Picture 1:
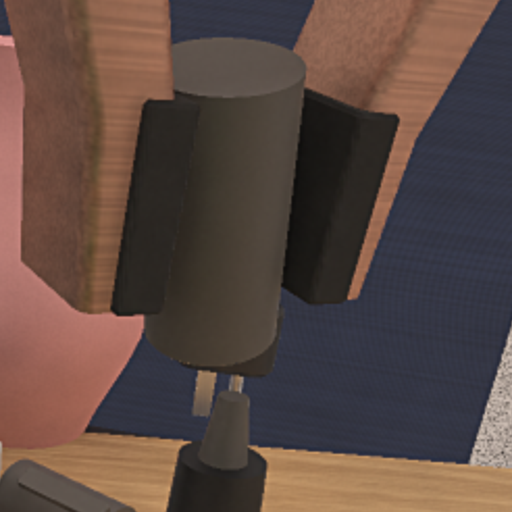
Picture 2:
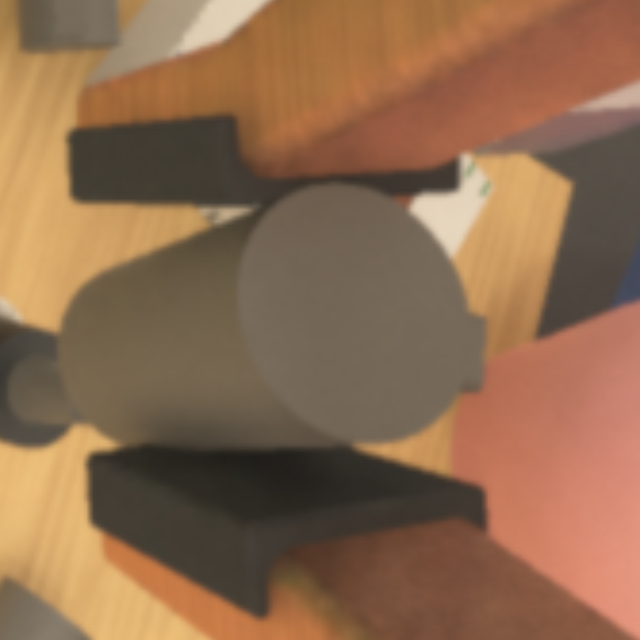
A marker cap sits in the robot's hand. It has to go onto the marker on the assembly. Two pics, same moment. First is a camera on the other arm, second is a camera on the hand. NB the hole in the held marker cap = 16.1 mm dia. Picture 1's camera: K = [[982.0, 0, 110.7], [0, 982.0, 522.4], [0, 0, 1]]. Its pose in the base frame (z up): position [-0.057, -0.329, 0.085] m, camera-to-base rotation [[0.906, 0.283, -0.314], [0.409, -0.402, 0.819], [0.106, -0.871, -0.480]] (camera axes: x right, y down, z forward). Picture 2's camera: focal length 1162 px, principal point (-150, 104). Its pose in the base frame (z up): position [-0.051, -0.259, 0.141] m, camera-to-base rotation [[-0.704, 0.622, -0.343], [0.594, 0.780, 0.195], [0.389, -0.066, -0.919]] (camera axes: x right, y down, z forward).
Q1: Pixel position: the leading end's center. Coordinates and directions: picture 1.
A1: (209, 329)
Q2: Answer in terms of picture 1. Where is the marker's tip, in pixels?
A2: (234, 396)
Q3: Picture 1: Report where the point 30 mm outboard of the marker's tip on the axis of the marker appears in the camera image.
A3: (271, 188)
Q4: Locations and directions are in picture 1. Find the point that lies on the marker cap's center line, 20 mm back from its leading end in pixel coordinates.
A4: (217, 194)
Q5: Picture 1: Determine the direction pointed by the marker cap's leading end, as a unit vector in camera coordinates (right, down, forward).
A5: [0.02, 0.71, 0.70]
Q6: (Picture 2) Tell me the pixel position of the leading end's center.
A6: (143, 355)
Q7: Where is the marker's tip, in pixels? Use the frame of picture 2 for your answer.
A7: (86, 403)
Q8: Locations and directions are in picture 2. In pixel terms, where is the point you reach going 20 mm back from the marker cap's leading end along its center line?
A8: (244, 334)
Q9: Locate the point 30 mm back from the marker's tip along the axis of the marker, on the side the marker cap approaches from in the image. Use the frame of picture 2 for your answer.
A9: (289, 463)
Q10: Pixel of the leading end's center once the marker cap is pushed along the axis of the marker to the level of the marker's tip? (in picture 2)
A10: (81, 342)
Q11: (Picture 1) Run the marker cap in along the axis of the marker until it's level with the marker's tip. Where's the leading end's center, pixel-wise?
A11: (198, 400)
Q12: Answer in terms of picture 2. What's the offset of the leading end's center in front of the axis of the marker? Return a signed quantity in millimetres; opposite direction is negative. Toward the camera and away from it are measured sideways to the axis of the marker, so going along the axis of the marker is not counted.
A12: 2.2
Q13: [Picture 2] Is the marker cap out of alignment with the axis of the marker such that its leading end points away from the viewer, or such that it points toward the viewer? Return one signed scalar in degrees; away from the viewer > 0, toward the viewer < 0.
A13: 14.4
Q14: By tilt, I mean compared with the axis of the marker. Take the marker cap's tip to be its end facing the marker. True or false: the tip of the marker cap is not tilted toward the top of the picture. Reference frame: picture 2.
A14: True
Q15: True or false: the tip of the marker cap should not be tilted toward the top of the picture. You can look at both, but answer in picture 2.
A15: False
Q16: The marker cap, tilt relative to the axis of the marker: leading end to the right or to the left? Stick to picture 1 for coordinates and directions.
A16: Right
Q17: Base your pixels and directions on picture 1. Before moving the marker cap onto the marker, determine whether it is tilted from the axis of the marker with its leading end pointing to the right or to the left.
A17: Right
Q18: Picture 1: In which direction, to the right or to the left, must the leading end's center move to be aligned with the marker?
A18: Right
